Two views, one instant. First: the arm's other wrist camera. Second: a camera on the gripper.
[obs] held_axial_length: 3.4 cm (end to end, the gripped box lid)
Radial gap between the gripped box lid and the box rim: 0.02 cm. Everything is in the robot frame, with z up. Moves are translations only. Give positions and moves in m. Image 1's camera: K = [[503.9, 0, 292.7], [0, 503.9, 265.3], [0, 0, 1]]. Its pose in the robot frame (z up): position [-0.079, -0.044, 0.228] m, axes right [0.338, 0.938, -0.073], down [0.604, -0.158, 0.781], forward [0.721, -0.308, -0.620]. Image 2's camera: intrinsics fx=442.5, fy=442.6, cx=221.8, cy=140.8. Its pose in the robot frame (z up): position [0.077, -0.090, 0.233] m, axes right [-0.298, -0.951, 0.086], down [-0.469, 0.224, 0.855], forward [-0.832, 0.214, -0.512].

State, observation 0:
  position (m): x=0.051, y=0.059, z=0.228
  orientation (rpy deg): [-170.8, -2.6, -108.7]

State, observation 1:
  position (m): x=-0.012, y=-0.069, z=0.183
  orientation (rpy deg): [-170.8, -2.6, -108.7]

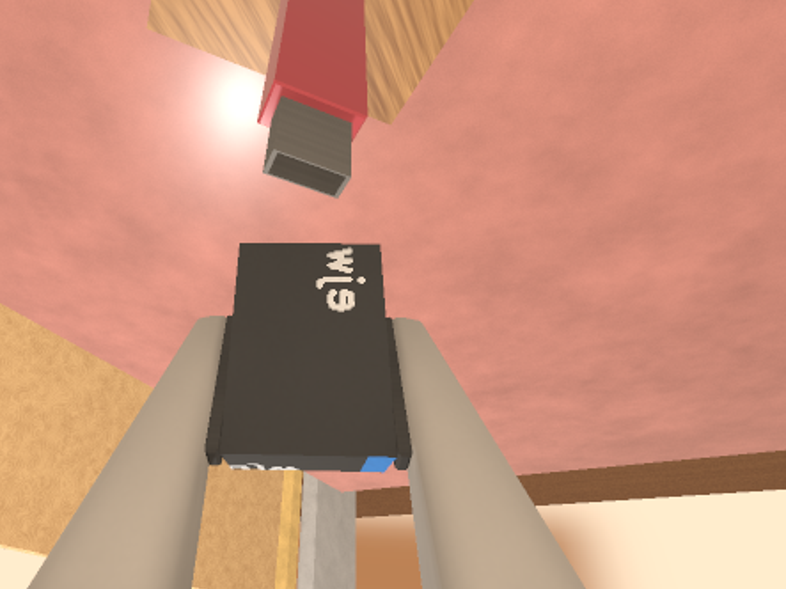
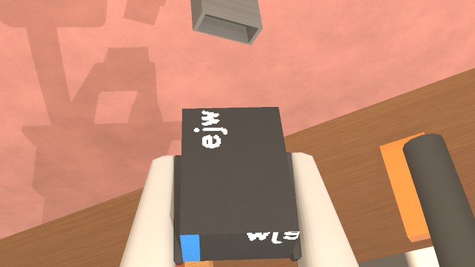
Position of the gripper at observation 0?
x=0.051, y=0.059, z=0.228

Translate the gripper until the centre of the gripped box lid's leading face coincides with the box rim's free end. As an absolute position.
x=-0.008, y=-0.072, z=0.155

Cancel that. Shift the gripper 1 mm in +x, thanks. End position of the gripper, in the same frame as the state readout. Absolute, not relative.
x=-0.011, y=-0.069, z=0.183
